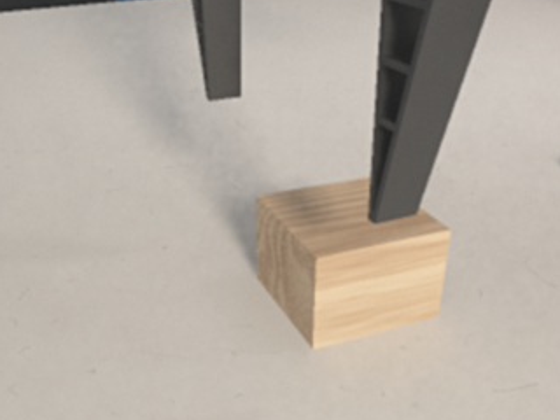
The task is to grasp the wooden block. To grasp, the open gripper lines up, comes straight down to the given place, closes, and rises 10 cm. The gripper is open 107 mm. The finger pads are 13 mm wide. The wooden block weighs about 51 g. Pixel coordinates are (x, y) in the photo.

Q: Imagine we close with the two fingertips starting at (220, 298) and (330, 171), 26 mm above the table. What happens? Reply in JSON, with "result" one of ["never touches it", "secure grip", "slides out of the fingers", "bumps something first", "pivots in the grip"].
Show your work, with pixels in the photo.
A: Way in: clear.
The fingers overlap it by 9 mm from their tips.
They meet a corner or a slope.
That's too steep for friction to hold.
Answer: {"result": "slides out of the fingers"}
